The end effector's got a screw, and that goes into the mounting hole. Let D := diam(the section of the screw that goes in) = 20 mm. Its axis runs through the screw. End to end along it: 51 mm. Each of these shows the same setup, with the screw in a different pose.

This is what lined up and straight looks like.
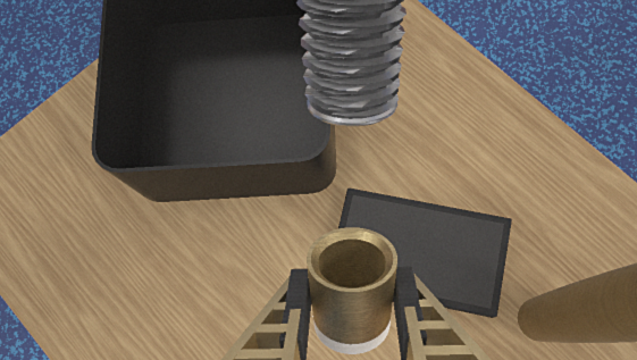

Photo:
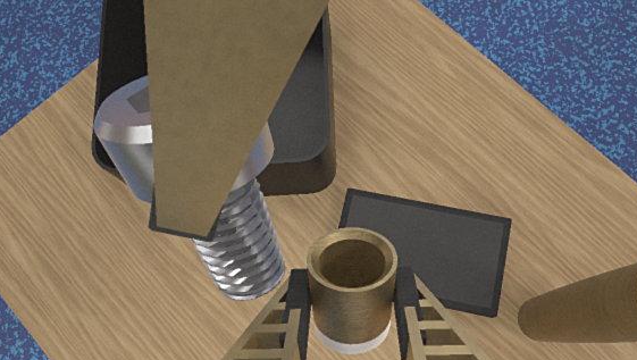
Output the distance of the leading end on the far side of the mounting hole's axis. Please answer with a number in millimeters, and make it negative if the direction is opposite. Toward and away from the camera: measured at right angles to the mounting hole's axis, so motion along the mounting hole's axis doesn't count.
-4.5

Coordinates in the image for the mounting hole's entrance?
(352, 257)

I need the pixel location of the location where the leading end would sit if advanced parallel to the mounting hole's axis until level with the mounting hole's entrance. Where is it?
(253, 280)

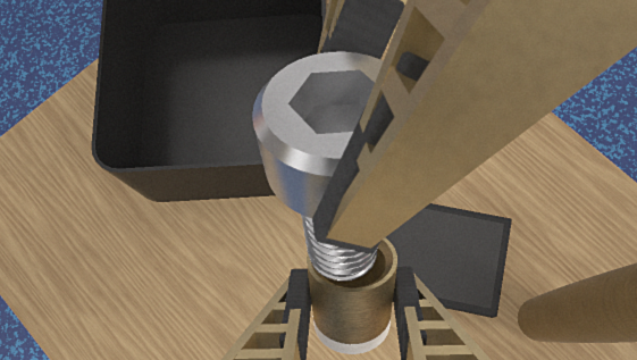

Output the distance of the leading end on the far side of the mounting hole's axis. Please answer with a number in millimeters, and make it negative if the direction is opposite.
-2.5

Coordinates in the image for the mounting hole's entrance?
(352, 257)

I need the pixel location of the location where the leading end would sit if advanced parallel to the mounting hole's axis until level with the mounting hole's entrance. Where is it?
(342, 263)

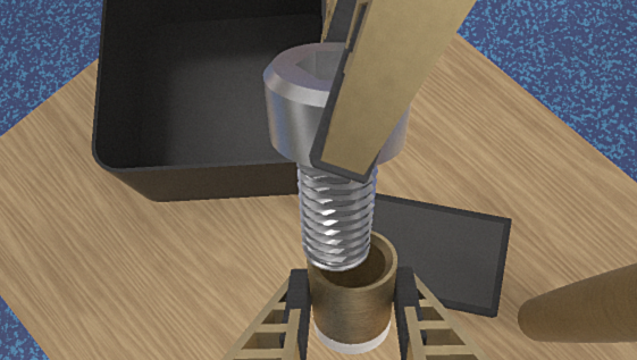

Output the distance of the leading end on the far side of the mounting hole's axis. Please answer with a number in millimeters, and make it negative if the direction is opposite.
0.6

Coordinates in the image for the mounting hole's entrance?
(352, 257)

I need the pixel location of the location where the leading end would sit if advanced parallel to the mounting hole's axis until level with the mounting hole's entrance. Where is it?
(336, 256)

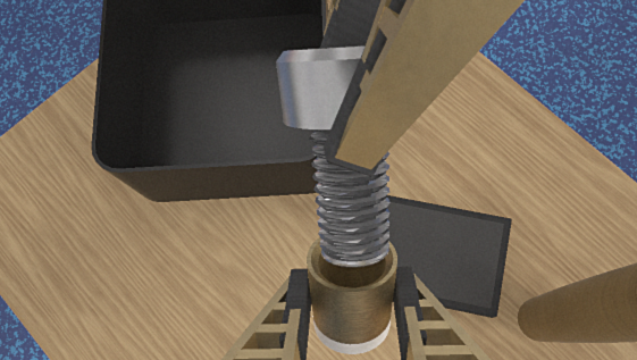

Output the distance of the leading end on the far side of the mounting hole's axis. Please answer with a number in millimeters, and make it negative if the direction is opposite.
-2.7

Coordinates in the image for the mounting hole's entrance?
(352, 257)

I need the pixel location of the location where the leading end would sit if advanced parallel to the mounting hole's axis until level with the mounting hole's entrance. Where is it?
(355, 263)

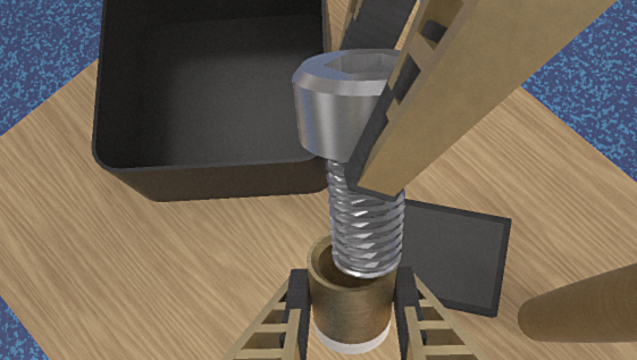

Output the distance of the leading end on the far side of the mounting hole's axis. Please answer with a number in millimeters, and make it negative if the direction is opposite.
-3.0

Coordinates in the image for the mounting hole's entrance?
(352, 257)

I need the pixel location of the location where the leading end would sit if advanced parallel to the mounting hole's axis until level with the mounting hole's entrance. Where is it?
(366, 264)

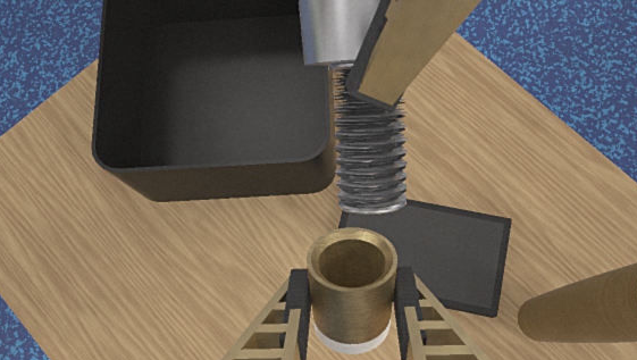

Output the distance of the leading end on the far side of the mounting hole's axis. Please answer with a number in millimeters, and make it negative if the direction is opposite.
6.9

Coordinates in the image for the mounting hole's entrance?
(352, 257)

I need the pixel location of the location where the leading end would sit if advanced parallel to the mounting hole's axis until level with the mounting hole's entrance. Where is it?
(370, 242)

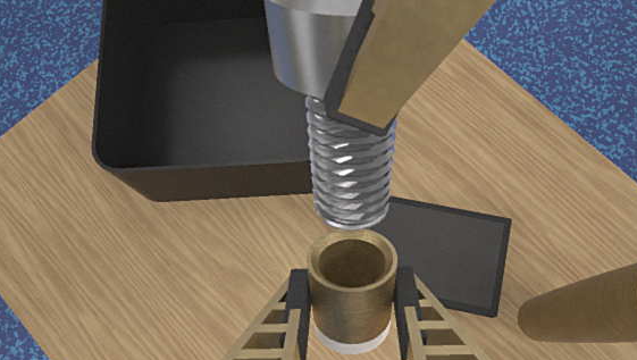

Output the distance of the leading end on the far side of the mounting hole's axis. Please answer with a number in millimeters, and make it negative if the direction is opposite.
0.0

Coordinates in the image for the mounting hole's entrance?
(352, 257)

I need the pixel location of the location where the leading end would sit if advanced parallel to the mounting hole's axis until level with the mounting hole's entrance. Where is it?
(351, 257)
